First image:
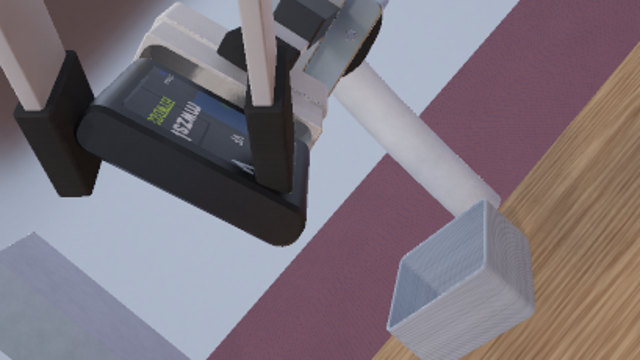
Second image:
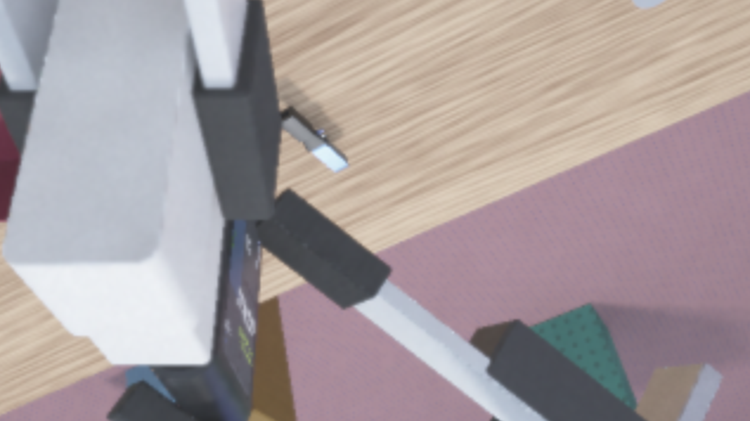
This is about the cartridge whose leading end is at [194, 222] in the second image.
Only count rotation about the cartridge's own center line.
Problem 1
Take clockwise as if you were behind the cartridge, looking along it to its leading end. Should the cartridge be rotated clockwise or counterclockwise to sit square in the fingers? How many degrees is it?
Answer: 31.9° counterclockwise

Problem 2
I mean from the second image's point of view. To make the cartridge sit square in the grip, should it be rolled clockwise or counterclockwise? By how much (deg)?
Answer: 31.9° clockwise

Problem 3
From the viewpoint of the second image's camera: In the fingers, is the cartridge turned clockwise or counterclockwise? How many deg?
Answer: 31.9° counterclockwise

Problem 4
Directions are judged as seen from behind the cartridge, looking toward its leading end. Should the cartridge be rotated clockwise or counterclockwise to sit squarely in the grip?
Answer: counterclockwise
